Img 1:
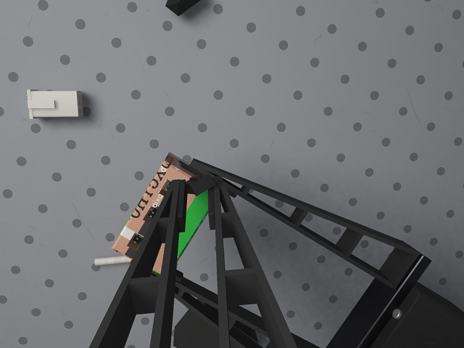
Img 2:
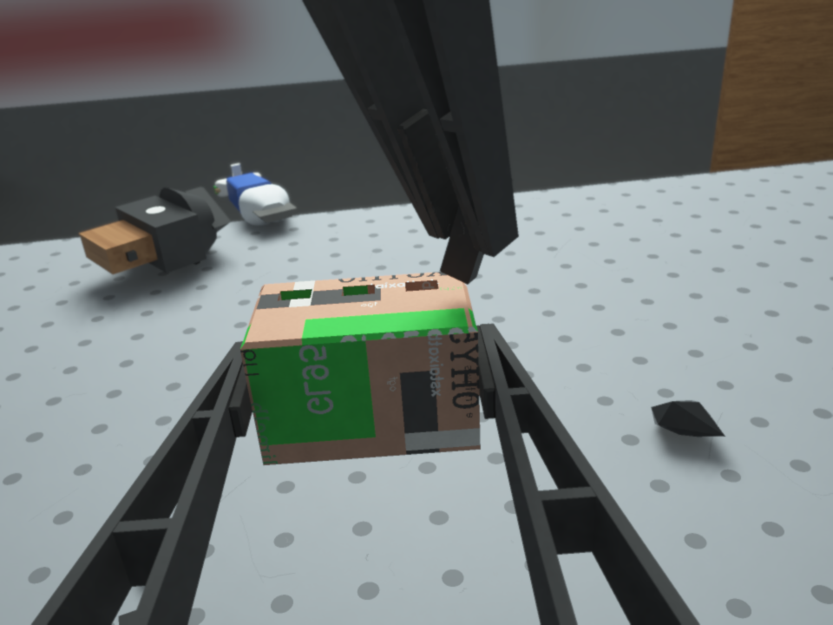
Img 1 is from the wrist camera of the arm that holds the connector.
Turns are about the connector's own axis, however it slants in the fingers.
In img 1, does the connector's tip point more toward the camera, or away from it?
Away
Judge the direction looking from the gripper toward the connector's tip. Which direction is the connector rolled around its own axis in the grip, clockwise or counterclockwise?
Counterclockwise
